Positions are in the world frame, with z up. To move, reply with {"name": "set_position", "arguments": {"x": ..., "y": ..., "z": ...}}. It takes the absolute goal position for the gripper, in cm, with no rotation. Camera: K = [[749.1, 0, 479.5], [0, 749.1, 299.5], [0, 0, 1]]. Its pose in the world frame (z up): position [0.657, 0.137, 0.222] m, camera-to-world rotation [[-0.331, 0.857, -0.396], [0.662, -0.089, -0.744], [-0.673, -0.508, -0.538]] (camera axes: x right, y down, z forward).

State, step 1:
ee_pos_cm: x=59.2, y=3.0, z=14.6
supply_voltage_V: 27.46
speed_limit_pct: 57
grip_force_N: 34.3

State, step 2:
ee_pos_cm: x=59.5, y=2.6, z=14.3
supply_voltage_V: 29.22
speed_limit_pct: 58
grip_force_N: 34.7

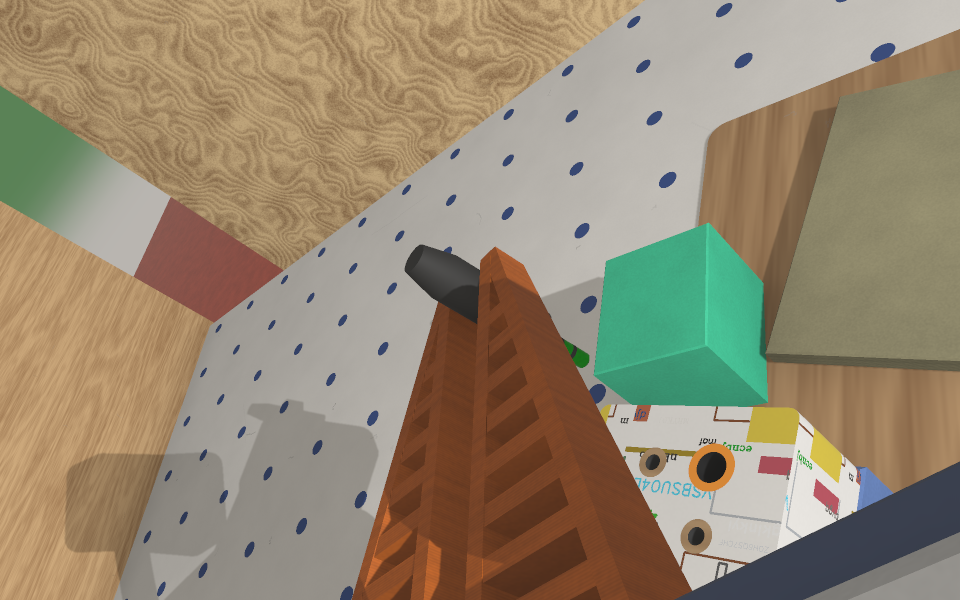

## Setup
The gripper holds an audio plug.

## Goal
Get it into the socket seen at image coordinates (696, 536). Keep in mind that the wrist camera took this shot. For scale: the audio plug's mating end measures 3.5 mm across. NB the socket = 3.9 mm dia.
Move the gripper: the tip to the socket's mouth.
{"name": "set_position", "arguments": {"x": 62.0, "y": 4.0, "z": 11.2}}
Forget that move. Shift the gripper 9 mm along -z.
{"name": "set_position", "arguments": {"x": 59.5, "y": 2.6, "z": 13.4}}
